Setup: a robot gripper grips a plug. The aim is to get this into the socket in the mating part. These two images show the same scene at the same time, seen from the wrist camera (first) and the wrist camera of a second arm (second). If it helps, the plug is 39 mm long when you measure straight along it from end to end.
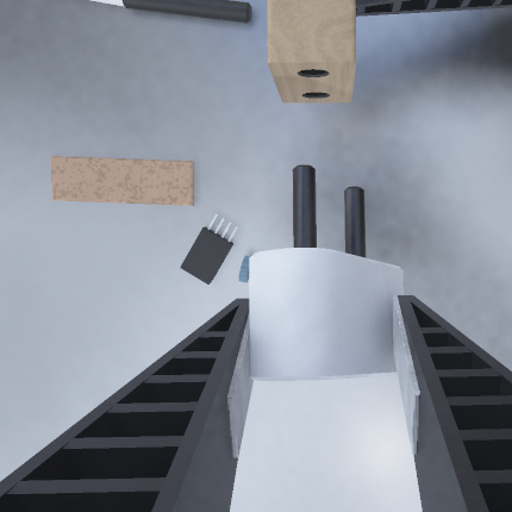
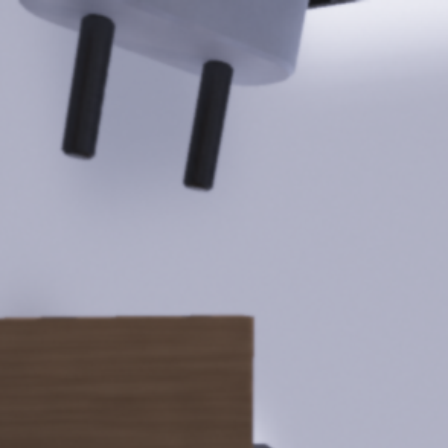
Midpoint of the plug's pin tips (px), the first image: [330, 178]
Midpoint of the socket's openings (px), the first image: [314, 85]
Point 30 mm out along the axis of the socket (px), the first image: [316, 233]
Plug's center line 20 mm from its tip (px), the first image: [332, 277]
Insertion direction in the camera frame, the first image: [-0.01, -1.00, -0.05]
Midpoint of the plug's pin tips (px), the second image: [140, 173]
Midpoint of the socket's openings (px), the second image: [124, 316]
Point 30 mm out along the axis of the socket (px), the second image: [120, 93]
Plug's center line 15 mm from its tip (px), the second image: [159, 58]
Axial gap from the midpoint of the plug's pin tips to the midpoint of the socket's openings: 19.0 mm
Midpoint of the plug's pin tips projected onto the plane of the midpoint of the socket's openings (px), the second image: [141, 317]
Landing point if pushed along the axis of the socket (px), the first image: [329, 82]
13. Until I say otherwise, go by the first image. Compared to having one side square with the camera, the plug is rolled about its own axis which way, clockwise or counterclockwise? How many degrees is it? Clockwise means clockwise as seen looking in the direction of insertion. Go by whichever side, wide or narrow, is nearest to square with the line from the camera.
32° counterclockwise
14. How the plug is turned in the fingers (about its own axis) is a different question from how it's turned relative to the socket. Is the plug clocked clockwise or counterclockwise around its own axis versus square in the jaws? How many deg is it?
31° counterclockwise
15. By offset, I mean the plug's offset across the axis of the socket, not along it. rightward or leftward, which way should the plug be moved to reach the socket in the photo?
leftward
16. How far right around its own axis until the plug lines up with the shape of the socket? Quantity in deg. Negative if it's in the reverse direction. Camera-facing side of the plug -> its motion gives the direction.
31
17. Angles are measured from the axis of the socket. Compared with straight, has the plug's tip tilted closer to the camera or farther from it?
Farther from the camera.
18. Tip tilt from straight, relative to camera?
10° away from the camera.
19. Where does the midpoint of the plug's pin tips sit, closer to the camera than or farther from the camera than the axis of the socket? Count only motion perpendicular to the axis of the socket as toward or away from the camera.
Closer
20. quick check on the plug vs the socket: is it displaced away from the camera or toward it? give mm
toward the camera, 2.5 mm
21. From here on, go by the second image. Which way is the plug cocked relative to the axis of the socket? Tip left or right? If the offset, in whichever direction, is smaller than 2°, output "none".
Left
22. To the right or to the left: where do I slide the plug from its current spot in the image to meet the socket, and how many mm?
To the left, 2.4 mm
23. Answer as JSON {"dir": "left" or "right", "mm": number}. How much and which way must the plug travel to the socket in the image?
{"dir": "left", "mm": 2.4}
